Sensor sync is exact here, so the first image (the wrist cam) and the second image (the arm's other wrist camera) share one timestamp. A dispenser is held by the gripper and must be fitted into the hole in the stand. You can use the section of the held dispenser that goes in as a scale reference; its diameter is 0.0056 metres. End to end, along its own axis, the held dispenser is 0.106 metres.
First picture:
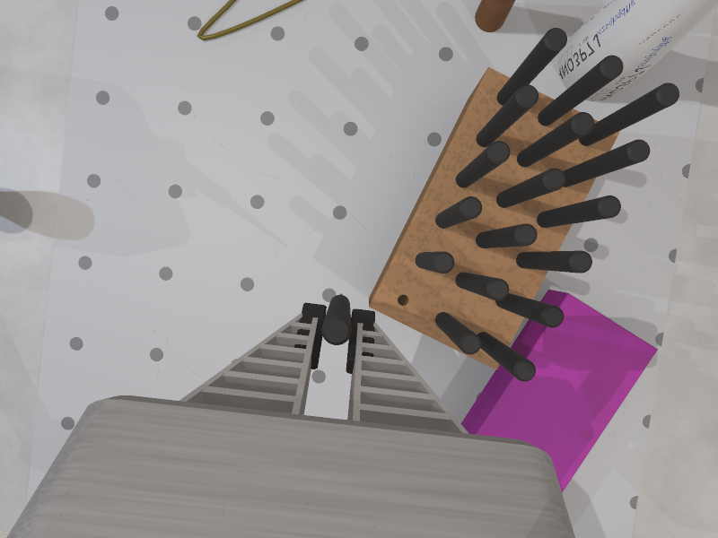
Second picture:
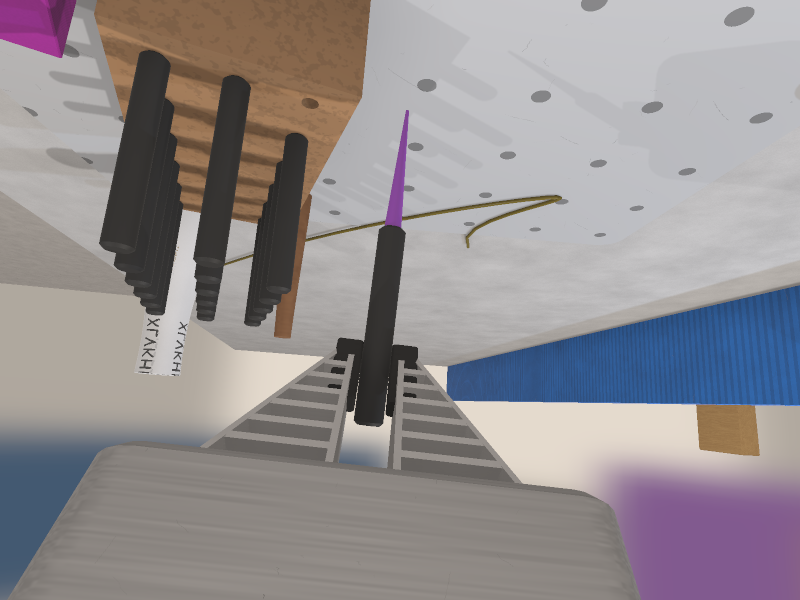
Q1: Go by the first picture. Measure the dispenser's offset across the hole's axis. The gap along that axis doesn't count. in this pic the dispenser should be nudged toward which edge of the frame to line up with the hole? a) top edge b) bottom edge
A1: b
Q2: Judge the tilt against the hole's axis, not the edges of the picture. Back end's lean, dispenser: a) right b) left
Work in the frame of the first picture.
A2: a
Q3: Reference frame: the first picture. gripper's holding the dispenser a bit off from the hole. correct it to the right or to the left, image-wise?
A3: to the right
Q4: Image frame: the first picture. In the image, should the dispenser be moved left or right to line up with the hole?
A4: Right
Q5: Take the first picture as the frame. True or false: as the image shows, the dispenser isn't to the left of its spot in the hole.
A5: False
